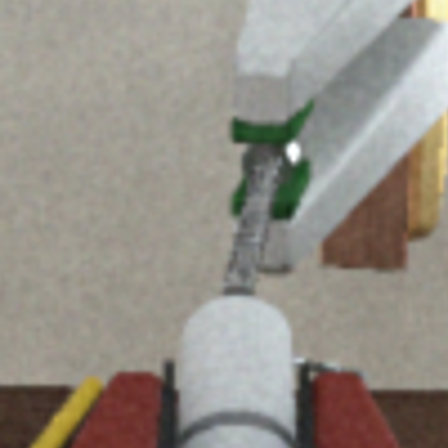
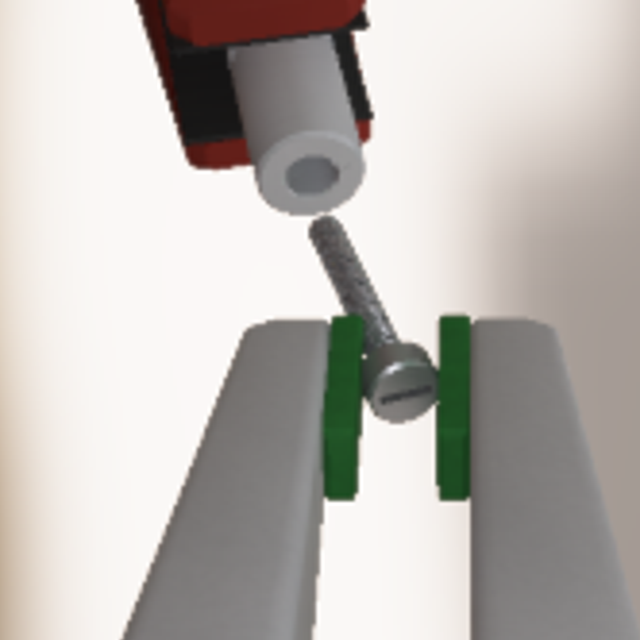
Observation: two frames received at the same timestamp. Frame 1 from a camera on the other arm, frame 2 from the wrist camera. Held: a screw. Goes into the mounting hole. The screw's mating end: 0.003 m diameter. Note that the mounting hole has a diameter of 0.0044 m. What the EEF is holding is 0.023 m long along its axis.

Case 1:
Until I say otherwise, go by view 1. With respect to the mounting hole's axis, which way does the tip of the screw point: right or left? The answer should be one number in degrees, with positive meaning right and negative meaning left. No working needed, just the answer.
-9
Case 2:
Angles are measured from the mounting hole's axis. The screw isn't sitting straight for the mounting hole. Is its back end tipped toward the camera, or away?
Toward
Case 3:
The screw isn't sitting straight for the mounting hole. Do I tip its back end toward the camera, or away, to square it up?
Away
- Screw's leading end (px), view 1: (237, 294)
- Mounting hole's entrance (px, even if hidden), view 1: (236, 337)
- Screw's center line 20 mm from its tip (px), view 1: (267, 168)
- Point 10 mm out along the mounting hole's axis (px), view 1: (237, 273)
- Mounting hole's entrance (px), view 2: (311, 177)
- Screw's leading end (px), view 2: (324, 228)
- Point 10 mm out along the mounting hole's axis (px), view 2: (331, 257)
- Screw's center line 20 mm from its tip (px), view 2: (393, 368)
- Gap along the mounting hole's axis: 7 mm
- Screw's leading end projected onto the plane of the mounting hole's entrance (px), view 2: (311, 177)
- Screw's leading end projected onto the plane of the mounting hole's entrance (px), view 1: (236, 337)
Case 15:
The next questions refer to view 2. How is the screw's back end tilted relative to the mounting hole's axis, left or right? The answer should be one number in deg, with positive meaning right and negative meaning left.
7
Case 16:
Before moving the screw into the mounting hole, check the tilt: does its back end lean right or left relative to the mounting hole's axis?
Right
